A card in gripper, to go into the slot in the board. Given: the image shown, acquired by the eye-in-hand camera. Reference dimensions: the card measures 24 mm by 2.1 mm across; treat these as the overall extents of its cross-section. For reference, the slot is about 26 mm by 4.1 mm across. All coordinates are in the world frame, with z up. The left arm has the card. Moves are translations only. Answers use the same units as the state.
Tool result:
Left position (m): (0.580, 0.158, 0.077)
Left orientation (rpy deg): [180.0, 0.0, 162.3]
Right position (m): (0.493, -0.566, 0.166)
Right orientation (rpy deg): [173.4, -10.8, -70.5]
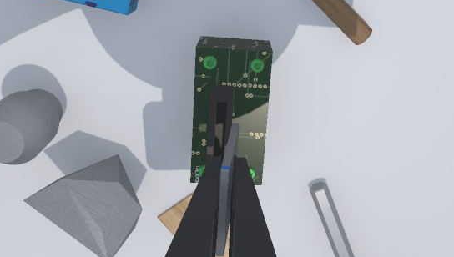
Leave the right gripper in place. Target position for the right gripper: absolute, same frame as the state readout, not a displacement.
(0.493, -0.566, 0.166)
